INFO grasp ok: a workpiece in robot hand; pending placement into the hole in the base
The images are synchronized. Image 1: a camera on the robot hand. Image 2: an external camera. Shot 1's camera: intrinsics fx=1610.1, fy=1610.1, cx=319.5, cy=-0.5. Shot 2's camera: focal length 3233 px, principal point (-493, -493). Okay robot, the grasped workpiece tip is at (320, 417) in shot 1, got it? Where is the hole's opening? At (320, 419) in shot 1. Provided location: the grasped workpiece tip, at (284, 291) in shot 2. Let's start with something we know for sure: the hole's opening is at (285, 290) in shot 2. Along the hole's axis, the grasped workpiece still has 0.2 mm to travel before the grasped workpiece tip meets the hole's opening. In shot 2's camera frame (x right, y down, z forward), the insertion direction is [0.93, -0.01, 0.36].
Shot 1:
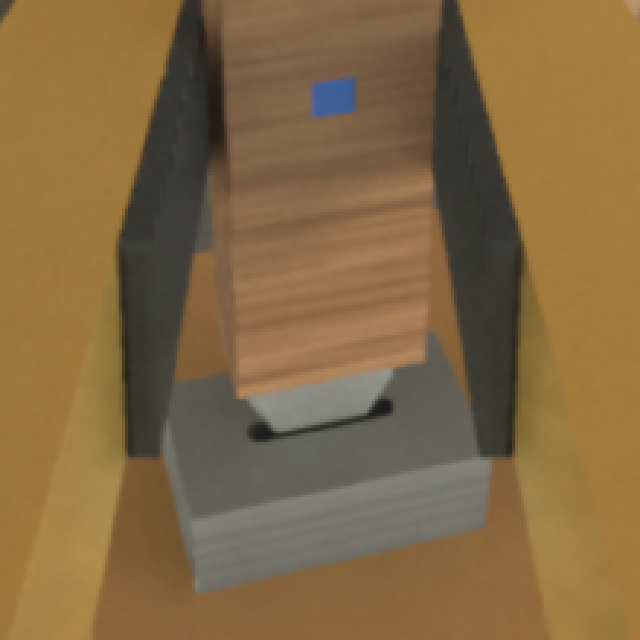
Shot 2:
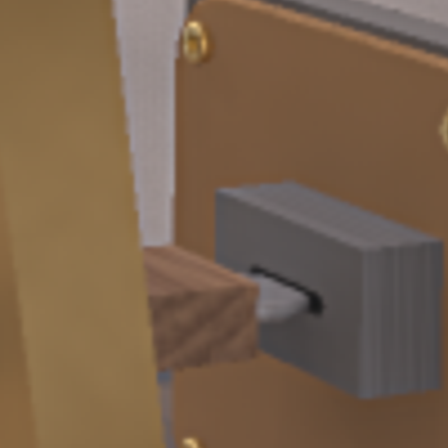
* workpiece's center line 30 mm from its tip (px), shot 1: (320, 118)
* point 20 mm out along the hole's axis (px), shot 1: (320, 230)
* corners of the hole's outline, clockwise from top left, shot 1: (245, 424), (387, 394), (395, 414), (251, 444)
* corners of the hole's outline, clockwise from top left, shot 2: (250, 263), (323, 295), (322, 318), (250, 285)
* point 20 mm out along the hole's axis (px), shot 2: (102, 311)
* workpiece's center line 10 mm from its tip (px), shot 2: (193, 302)
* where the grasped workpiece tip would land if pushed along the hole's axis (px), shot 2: (285, 291)
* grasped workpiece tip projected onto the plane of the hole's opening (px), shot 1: (320, 418)
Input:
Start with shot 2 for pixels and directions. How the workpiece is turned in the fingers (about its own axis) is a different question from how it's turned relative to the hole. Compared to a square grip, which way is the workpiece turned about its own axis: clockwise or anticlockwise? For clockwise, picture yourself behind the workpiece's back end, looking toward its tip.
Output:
anticlockwise
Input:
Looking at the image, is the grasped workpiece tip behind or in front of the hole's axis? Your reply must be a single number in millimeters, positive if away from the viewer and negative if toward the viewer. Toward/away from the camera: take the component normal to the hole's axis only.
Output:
0.0
